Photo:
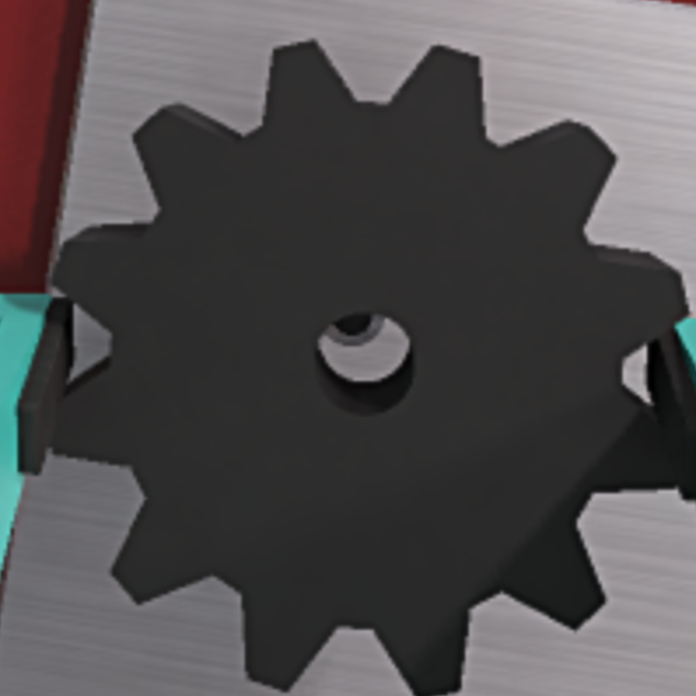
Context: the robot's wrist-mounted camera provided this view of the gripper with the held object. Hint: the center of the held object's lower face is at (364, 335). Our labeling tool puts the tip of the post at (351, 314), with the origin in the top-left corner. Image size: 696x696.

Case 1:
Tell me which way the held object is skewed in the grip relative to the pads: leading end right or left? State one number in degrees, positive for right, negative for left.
1
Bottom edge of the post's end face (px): (351, 335)
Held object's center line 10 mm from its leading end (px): (364, 354)
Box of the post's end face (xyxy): [330, 292, 373, 335]
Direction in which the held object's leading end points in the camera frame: [0.05, 0.09, 0.99]
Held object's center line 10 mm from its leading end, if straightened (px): (366, 355)
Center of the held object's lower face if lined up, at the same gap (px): (353, 335)
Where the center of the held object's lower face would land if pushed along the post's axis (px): (361, 313)
